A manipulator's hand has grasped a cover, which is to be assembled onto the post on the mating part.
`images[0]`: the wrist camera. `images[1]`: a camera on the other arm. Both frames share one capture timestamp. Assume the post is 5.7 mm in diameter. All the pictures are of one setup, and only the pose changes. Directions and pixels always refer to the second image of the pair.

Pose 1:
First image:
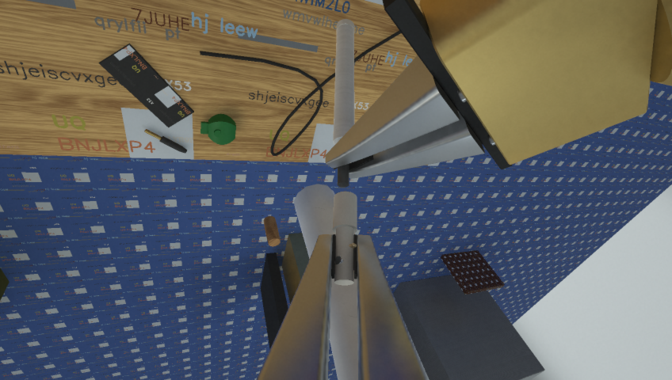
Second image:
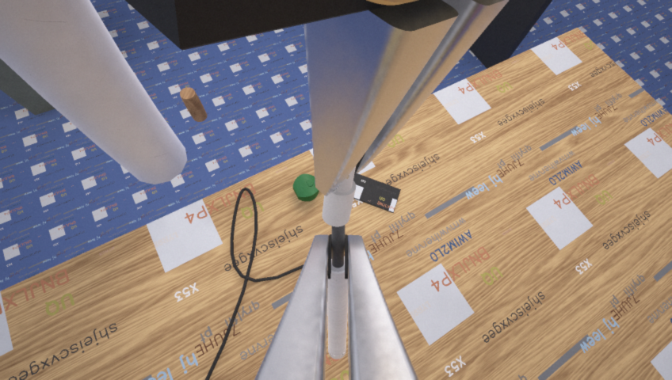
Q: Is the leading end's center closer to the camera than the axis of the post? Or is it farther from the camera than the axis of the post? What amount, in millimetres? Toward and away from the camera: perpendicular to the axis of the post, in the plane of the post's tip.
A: closer, 0.6 mm
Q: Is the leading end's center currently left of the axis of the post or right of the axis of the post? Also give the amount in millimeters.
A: left, 1.1 mm

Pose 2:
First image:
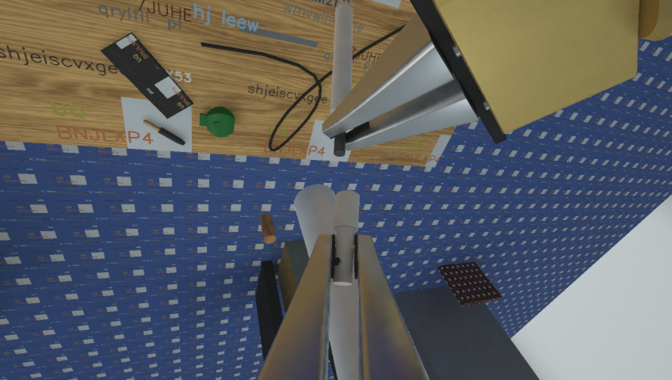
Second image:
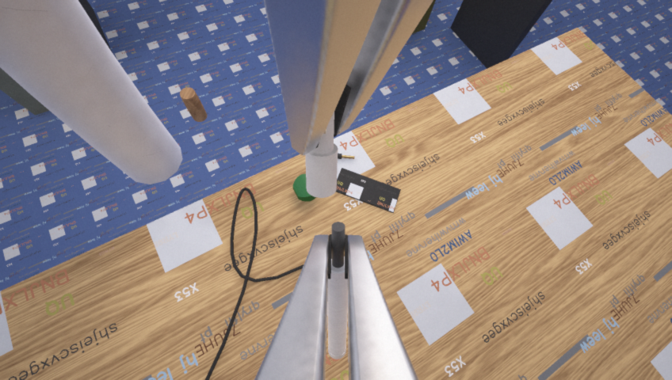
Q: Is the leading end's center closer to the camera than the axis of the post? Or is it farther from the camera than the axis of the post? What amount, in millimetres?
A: closer, 0.5 mm
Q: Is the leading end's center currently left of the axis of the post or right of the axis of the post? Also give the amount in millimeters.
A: left, 6.5 mm

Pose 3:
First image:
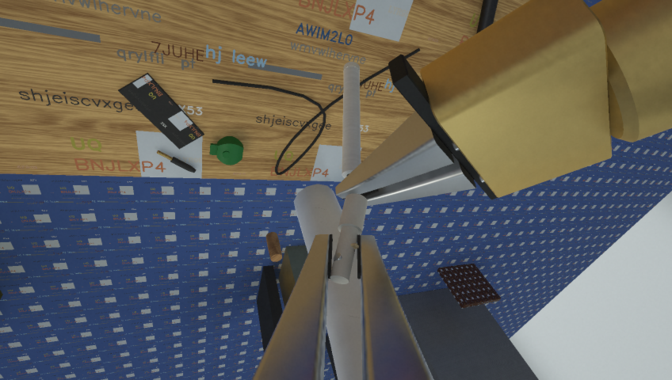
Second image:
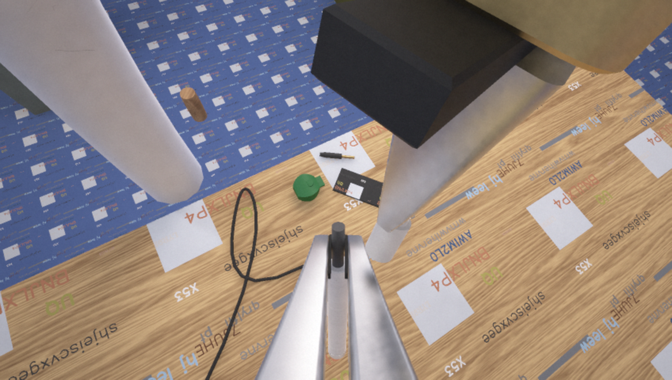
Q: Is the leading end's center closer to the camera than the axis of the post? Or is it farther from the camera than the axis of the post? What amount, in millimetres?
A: closer, 13.3 mm
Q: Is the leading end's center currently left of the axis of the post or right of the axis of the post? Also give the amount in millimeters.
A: right, 16.6 mm

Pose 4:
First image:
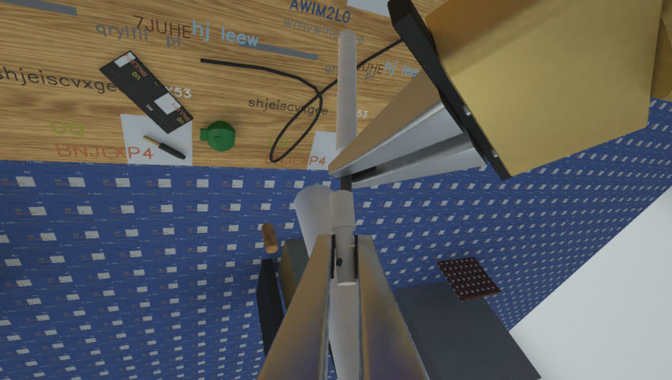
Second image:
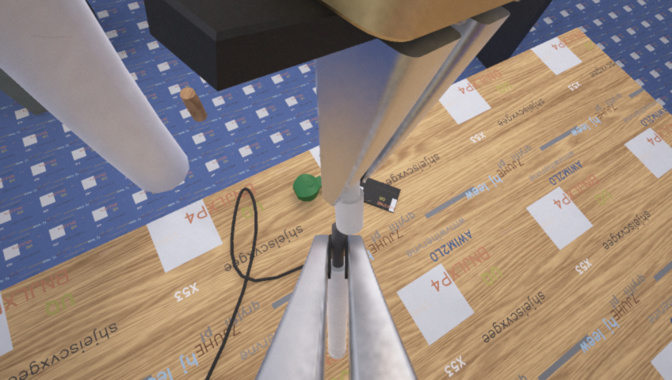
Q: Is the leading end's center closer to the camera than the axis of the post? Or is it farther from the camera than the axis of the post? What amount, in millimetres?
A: closer, 0.7 mm
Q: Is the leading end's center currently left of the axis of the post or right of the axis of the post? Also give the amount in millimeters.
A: right, 4.7 mm

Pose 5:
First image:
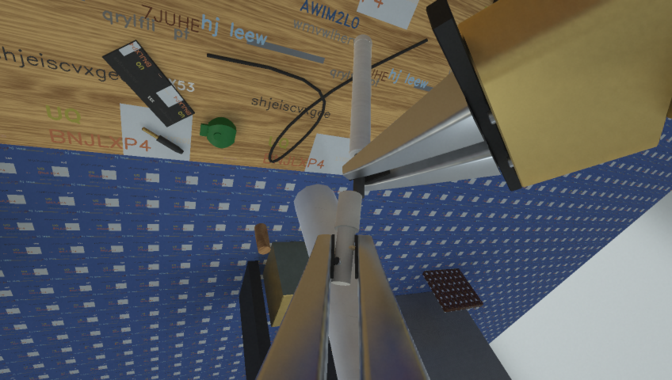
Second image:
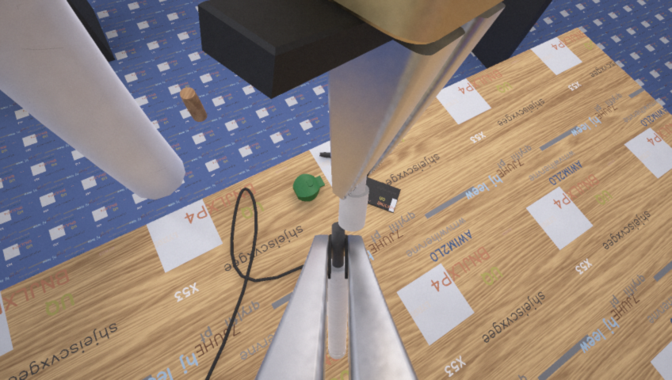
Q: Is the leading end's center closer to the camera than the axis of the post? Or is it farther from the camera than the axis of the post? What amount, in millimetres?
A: farther, 1.2 mm
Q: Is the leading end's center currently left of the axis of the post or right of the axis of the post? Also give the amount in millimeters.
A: right, 5.4 mm

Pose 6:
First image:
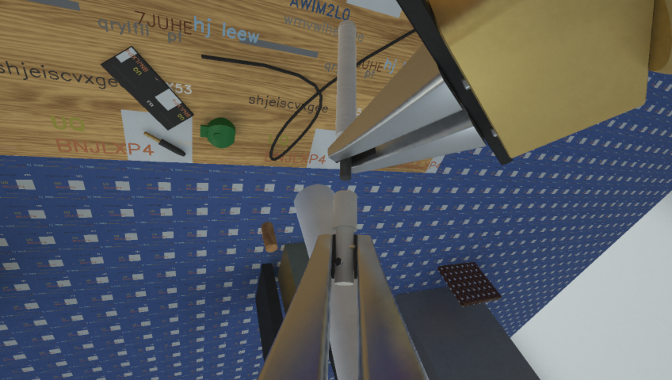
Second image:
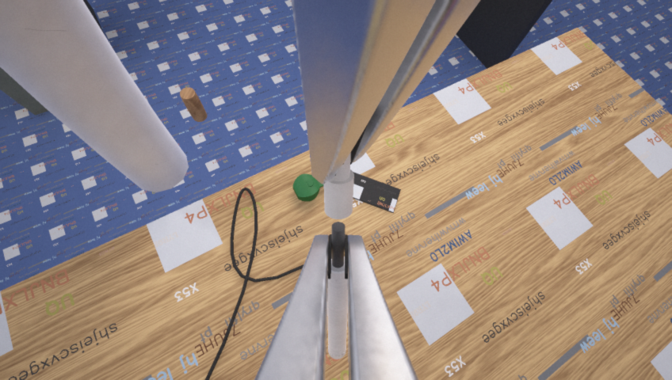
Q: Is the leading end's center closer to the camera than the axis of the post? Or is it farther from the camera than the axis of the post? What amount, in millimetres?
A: 0.0 mm
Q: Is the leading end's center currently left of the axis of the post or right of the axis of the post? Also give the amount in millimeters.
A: 0.0 mm
